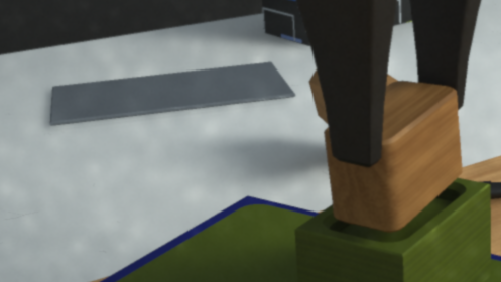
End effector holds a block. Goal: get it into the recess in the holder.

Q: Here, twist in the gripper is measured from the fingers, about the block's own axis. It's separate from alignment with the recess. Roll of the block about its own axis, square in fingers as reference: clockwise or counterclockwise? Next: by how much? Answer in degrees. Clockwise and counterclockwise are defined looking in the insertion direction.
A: clockwise, 1 degree
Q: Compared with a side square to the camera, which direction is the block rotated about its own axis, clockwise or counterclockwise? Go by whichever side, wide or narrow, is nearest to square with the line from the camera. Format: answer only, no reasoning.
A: clockwise
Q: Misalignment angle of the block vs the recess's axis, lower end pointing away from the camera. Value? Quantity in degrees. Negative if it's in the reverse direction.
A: 4
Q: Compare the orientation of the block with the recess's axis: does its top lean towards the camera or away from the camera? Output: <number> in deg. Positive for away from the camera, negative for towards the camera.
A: -4
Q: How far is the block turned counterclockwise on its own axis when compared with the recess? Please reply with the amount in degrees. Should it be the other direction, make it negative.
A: -1
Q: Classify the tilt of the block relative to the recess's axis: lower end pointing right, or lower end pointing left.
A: right
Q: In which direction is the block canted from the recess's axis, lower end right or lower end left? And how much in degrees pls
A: right, 3 degrees
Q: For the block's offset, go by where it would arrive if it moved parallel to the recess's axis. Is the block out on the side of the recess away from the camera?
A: No
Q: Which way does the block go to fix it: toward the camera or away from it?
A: Away from the camera, 2.1 mm.
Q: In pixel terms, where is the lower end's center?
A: (400, 194)
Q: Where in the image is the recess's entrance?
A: (396, 204)
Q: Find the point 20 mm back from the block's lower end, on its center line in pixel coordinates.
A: (392, 114)
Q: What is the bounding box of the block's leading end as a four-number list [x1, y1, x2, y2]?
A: [332, 160, 463, 234]
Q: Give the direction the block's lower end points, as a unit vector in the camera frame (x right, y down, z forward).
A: [0.12, 0.94, 0.31]
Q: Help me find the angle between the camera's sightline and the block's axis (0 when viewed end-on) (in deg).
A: 62 degrees
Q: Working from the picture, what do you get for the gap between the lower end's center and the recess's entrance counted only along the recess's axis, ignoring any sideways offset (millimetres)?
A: 3.4 mm
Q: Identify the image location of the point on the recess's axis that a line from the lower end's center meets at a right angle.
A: (395, 191)
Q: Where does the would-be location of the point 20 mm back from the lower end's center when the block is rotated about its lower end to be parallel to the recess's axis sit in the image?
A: (397, 112)
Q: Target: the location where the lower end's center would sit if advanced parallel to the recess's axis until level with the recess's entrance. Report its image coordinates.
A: (400, 208)
